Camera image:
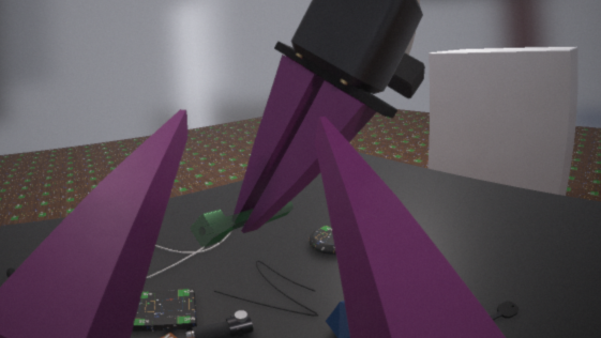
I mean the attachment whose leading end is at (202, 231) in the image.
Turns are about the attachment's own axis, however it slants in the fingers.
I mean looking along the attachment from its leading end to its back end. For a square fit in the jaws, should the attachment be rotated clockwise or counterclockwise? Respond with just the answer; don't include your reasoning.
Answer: Counterclockwise
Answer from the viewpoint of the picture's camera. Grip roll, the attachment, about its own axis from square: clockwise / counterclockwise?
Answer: Clockwise
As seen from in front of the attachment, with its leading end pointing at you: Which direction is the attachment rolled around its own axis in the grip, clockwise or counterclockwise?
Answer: Clockwise
